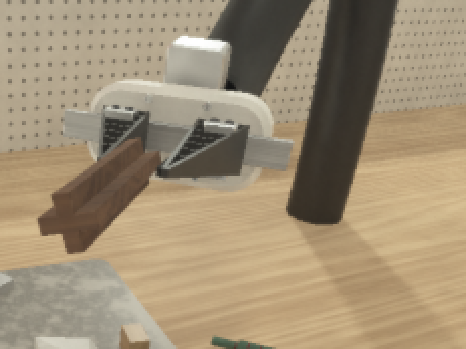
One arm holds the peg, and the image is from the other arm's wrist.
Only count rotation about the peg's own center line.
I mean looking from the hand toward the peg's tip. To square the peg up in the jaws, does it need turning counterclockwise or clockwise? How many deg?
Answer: counterclockwise, 19°

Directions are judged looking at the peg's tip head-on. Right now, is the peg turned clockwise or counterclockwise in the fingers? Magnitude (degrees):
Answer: counterclockwise, 19°

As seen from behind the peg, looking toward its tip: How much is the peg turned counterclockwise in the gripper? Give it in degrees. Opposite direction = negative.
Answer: -19

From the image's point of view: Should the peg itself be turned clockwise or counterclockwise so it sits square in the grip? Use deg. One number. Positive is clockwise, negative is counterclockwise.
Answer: 19
